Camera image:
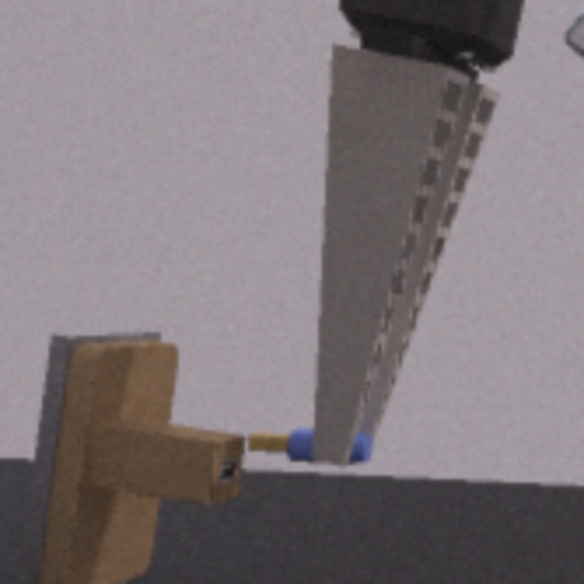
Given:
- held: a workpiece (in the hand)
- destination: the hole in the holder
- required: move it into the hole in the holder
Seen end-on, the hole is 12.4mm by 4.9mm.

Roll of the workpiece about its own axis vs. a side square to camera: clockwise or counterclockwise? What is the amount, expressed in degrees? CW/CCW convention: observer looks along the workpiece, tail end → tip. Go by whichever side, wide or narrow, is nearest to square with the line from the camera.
Can't tell exactly from this view: somewhere between 20 deg clockwise and 19 deg counterclockwise. I'd look again from closer, or from another side.

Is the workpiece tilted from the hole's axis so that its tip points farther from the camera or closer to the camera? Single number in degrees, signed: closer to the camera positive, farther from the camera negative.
4

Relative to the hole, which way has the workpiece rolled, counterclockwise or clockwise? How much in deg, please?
Unclear from this view: somewhere between 15 deg clockwise and 24 deg counterclockwise. I'd look again from closer, or from another side.

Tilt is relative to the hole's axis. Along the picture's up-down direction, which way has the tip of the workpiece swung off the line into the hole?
Downward

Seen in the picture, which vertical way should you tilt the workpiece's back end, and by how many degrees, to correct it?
Down, 5°

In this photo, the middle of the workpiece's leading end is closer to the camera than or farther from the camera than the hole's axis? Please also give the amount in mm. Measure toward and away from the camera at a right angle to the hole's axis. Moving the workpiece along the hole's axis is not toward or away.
Unclear from this view: somewhere between 8.0 mm closer and 6.0 mm farther. A closer look or another angle would help.

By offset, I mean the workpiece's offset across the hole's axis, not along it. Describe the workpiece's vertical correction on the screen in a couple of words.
Move it down

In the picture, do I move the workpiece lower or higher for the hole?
Move it lower in the picture.
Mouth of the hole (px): x=228, y=470
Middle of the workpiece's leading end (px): x=252, y=441
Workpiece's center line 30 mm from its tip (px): x=355, y=448
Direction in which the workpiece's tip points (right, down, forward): [-1.00, -0.07, 0.05]
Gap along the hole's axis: 4.8 mm
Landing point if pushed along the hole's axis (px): x=236, y=438
